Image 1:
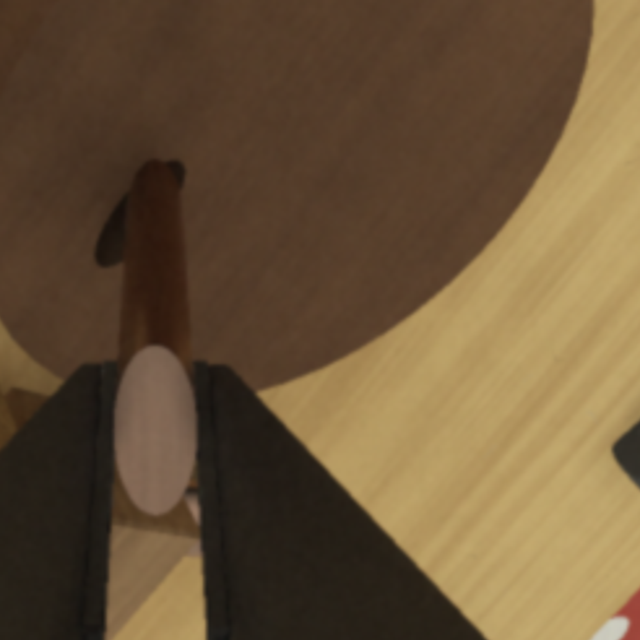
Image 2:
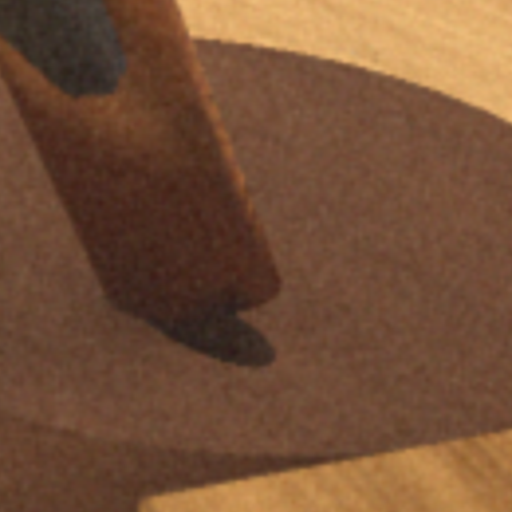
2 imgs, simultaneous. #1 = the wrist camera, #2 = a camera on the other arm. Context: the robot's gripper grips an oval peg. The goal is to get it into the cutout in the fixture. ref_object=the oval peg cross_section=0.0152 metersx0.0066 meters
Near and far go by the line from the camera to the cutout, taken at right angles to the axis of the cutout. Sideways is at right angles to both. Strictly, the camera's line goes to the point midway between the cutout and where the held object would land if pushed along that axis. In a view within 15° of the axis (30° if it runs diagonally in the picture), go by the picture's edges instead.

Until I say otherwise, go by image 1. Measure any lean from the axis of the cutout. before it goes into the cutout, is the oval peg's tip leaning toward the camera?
no

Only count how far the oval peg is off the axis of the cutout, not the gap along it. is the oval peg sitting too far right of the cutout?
yes

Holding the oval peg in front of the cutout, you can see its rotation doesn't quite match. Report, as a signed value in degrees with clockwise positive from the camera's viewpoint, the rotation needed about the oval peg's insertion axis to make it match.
+34 degrees

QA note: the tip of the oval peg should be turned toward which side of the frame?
Left

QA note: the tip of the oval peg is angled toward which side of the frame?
Right
